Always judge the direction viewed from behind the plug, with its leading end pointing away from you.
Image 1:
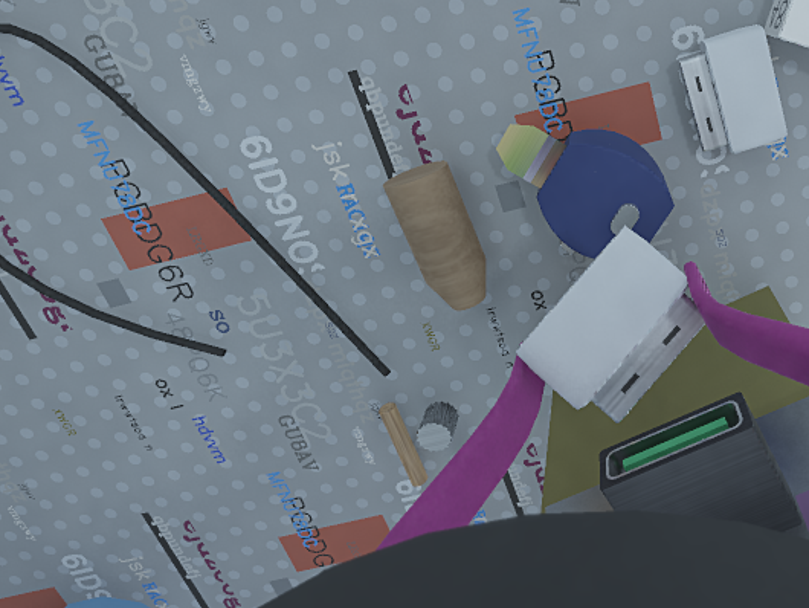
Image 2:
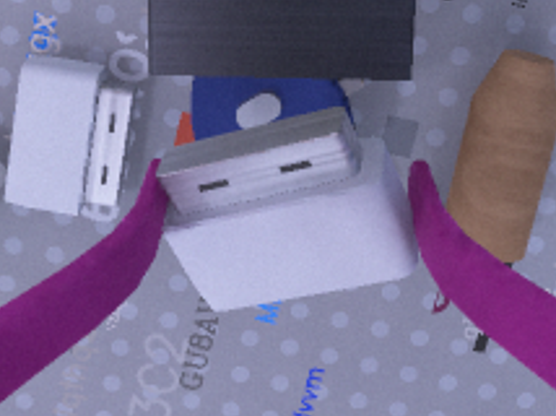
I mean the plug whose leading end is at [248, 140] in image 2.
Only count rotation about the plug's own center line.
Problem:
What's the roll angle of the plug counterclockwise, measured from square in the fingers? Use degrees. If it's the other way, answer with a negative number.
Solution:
9

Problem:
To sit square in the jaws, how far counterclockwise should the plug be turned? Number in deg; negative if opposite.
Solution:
-9
